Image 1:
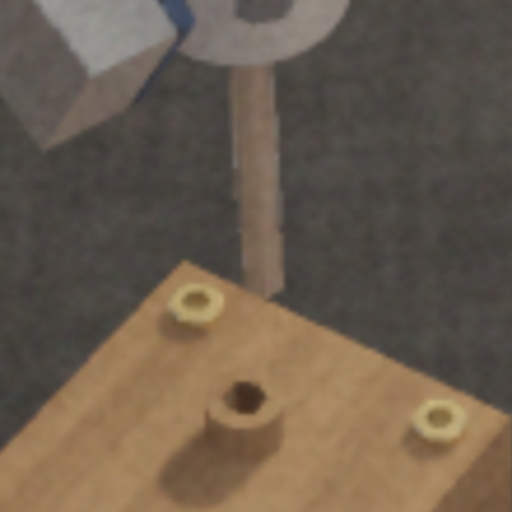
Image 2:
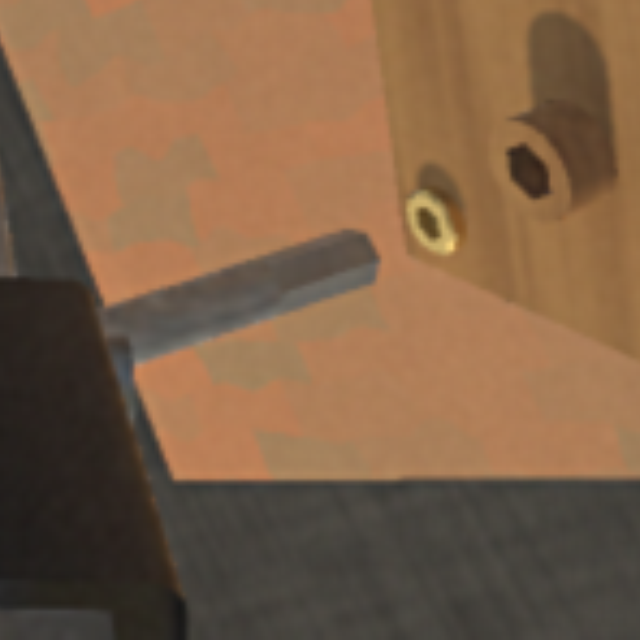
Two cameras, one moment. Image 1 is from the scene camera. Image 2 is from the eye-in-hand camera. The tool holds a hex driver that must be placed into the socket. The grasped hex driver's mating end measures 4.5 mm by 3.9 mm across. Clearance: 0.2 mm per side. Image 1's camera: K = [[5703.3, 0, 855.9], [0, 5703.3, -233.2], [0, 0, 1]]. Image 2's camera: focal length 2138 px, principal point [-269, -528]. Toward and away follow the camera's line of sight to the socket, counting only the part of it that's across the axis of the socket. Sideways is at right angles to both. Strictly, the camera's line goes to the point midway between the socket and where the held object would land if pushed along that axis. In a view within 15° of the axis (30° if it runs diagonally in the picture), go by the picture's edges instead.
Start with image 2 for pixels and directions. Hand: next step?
Tilt the hex driver's back end 4° toward the bottom of the picture, pivoting on its leading end. Twist it 20° anticlockwise, as seen from its back end. Shift the hex driver 0.5 mm toward the top of the picture and 2.4 mm toward the viewer. Then push it straight in.
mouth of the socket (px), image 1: [244, 397]
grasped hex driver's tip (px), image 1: [263, 283]
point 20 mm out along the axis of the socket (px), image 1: [239, 264]
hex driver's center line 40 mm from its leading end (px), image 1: [247, 23]
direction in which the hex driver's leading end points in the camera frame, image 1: [-0.03, 0.70, 0.71]
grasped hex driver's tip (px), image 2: [363, 254]
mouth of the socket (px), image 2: [528, 171]
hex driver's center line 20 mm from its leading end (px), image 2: [157, 323]
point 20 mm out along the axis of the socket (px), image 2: [344, 255]
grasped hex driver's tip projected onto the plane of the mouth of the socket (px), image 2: [515, 185]
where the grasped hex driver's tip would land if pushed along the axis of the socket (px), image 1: [267, 394]
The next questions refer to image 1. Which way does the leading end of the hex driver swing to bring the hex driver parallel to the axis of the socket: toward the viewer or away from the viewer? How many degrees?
toward, 4°
